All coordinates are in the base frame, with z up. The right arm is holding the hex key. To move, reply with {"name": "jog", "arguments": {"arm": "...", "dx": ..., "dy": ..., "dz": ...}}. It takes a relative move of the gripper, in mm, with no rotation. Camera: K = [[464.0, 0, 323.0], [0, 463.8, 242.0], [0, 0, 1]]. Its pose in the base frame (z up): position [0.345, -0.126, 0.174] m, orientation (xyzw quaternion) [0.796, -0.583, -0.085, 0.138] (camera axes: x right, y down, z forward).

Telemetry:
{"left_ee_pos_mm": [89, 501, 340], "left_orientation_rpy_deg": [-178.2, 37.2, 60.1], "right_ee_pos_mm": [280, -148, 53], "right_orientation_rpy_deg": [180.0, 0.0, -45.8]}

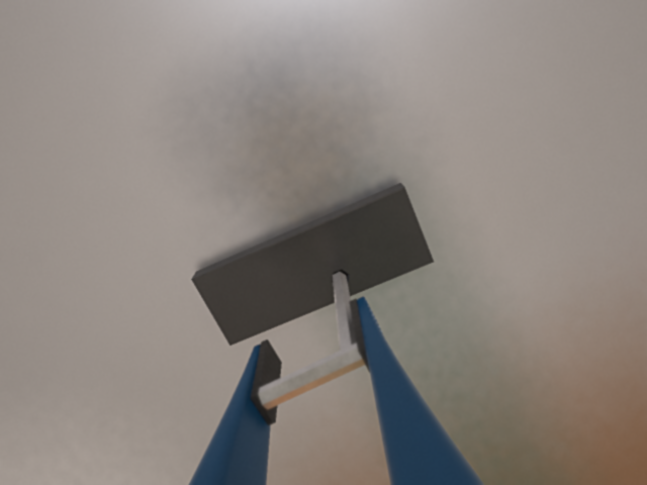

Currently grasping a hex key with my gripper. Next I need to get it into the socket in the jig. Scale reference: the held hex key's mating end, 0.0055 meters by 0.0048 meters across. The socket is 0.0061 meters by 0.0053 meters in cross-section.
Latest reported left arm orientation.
[-178.2, 37.2, 60.1]
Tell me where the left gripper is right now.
[89, 501, 340]
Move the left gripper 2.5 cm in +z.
{"name": "jog", "arguments": {"arm": "left", "dx": 0, "dy": 0, "dz": 25}}
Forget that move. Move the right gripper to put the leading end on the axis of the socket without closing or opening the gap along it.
{"name": "jog", "arguments": {"arm": "right", "dx": 0, "dy": -1, "dz": 0}}
